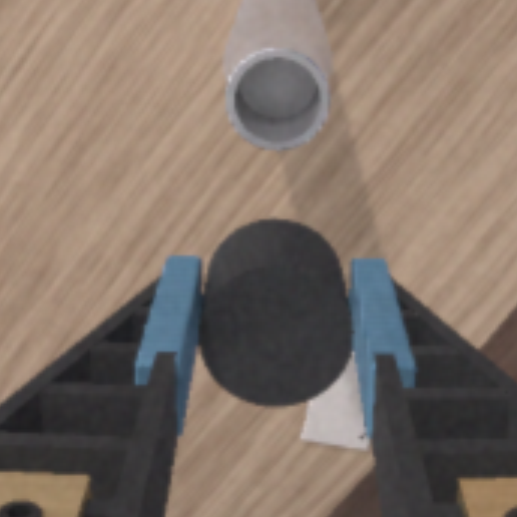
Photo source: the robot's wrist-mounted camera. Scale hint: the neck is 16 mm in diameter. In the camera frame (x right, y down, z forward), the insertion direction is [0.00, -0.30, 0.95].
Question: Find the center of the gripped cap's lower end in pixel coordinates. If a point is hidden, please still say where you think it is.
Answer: (274, 283)

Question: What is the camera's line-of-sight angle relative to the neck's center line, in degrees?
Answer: 11°

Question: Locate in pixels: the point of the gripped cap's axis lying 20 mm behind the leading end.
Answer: (276, 337)

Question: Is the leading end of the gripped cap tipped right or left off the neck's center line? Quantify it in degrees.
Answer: Left, 1°

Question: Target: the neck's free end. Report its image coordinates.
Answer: (277, 100)

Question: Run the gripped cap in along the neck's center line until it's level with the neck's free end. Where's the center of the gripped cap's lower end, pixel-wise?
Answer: (274, 277)

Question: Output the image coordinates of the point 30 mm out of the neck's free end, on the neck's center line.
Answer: (276, 149)

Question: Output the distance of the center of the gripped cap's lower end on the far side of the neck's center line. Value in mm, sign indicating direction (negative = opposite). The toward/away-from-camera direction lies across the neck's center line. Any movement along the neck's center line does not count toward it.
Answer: 28.5

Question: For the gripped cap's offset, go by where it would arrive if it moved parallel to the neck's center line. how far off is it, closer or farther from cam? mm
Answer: farther, 28.5 mm

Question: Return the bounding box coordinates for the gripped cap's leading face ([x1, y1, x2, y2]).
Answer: [206, 218, 343, 345]

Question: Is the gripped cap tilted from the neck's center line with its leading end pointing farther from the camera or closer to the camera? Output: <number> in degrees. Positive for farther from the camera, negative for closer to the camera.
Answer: 0

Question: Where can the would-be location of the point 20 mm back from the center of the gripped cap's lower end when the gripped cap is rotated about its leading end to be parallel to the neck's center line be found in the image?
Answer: (274, 336)
